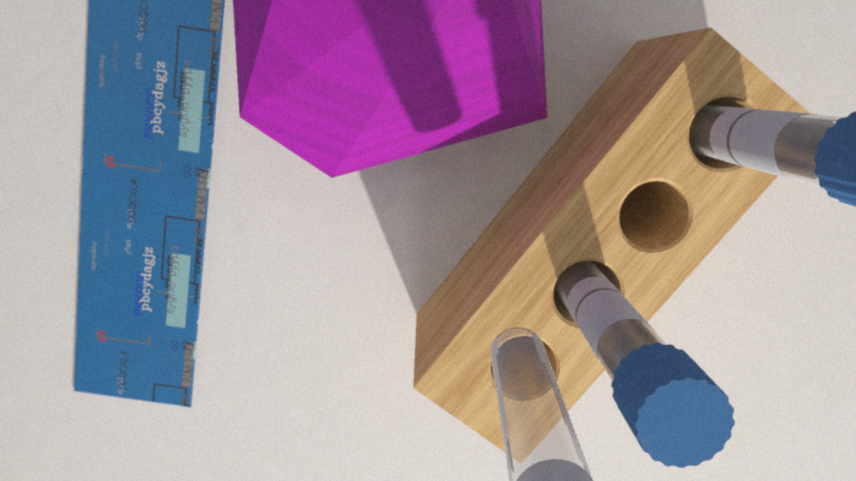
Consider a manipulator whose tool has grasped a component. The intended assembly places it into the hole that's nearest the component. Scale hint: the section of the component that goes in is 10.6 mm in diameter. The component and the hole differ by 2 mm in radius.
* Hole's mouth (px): (524, 368)
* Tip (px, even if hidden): (517, 351)
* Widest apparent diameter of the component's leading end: 48 px
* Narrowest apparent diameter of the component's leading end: 45 px
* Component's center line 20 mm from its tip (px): (528, 395)
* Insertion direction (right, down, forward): [0.00, -0.23, 0.97]
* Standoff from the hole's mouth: 13 mm
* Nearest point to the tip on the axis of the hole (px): (533, 395)
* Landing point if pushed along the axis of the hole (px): (509, 327)
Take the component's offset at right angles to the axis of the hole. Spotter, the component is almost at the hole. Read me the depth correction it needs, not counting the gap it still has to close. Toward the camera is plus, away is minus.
-10 mm
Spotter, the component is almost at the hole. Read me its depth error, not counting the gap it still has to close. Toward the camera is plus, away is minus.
+10 mm
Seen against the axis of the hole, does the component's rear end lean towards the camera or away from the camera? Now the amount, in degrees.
2.0 degrees towards
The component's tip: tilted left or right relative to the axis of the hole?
Right
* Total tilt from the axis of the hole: 2.6 degrees
